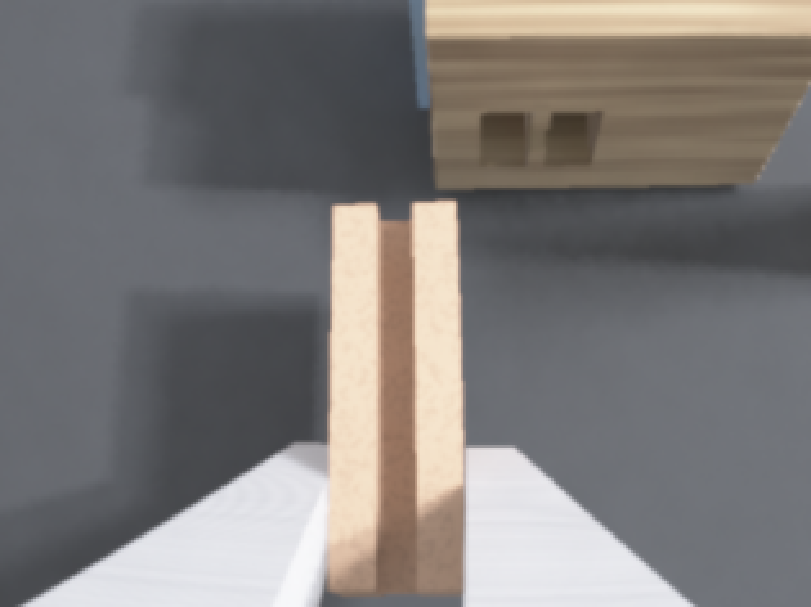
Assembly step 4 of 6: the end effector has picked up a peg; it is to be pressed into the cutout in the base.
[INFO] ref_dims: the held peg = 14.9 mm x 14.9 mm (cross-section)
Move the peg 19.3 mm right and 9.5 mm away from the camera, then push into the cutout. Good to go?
Yes. It's already straight, so go ahead.
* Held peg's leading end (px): (398, 227)
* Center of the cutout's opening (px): (538, 140)
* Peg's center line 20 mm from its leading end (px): (399, 378)
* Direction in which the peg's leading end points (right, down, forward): [0.00, -0.88, 0.47]
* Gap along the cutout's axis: 17.2 mm
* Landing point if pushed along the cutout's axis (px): (400, 111)
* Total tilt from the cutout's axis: 1°
